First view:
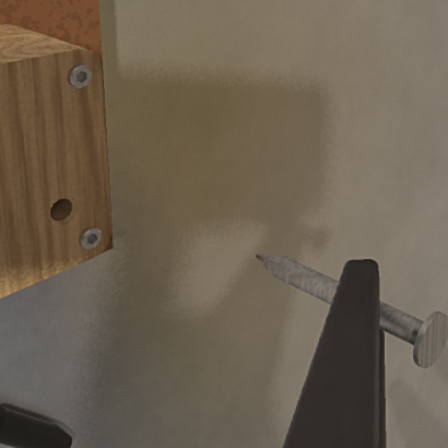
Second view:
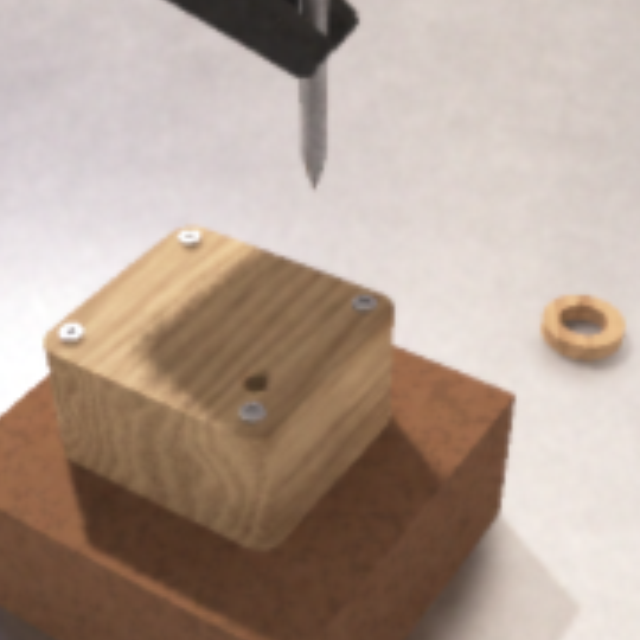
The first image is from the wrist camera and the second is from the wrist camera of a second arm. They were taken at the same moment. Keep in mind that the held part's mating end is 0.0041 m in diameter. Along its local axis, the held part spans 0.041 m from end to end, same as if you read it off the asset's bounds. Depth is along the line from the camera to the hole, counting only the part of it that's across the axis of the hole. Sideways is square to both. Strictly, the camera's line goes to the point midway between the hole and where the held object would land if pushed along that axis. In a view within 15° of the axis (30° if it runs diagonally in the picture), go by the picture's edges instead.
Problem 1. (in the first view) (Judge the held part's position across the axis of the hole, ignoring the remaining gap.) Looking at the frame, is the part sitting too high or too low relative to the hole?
Too high

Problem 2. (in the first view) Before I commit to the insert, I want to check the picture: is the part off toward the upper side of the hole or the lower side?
It's off toward the upper side in the picture.

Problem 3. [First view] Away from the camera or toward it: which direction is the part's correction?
Toward the camera.

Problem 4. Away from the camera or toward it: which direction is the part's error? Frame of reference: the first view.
Away from the camera.
